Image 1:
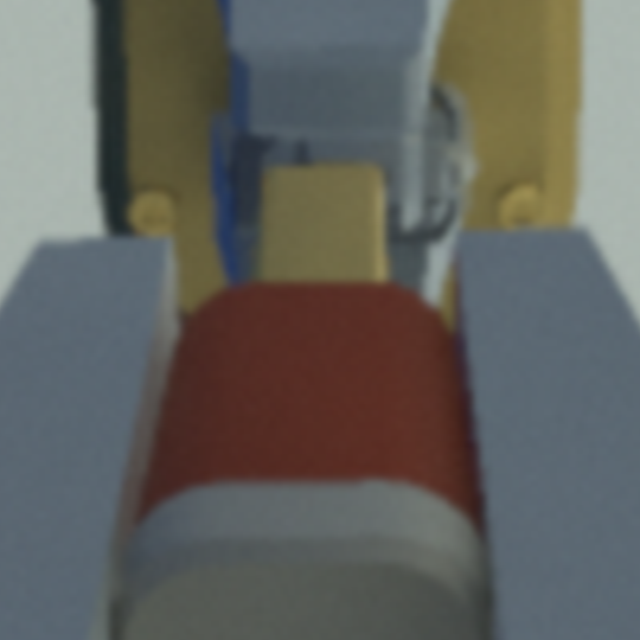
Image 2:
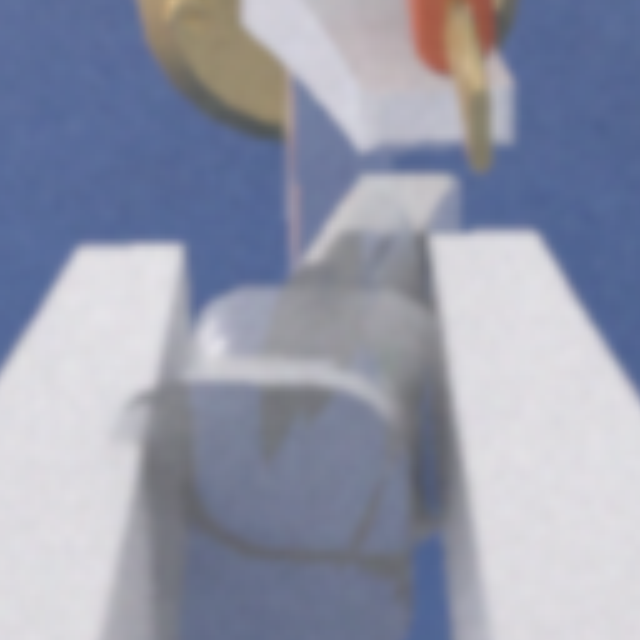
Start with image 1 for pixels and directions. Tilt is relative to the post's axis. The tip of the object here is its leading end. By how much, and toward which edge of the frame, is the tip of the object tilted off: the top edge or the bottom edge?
11° toward the top edge

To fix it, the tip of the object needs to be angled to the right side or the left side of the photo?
It needs to be angled to the right side.

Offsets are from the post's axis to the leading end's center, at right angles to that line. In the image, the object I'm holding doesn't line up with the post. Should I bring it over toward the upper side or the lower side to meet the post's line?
upper

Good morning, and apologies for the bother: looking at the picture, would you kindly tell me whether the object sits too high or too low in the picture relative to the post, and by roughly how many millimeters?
Too low, by 5.7 mm
